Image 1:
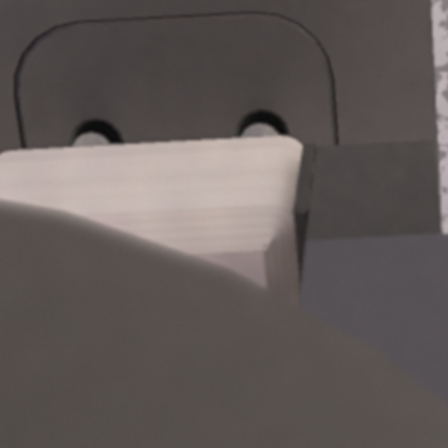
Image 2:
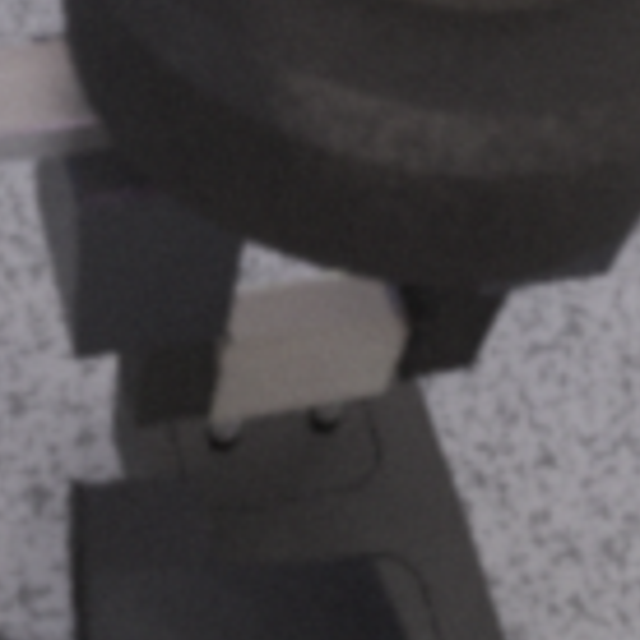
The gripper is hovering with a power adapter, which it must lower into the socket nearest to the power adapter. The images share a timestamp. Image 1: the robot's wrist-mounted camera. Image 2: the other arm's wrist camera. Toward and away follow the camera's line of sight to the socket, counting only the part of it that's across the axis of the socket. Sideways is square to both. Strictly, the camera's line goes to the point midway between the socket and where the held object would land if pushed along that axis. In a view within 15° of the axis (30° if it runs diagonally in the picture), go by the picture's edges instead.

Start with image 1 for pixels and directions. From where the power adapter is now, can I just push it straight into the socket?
Yes. It's lined up and straight, so push it straight in.

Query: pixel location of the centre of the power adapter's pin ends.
(176, 145)

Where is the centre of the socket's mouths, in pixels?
(179, 139)

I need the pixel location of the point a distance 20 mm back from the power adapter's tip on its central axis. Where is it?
(151, 214)

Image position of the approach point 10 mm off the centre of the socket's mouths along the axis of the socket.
(168, 171)

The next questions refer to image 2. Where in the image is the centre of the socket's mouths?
(272, 428)

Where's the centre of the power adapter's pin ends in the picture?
(274, 421)

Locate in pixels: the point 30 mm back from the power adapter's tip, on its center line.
(299, 335)

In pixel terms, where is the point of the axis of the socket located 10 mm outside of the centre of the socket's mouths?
(280, 402)

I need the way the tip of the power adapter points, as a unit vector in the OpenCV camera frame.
[-0.05, 0.42, 0.91]

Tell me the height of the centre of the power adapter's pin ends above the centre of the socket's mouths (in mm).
3 mm

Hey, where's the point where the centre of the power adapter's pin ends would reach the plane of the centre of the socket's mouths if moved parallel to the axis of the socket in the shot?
(272, 427)

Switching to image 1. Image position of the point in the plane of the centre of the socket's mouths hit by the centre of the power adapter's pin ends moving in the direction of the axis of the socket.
(179, 137)
